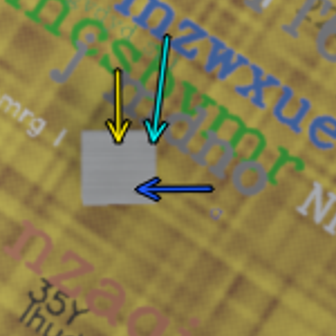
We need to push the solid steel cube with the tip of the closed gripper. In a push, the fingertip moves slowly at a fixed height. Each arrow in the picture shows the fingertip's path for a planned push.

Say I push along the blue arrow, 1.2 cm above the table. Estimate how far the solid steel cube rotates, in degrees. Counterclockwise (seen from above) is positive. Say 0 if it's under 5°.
-29
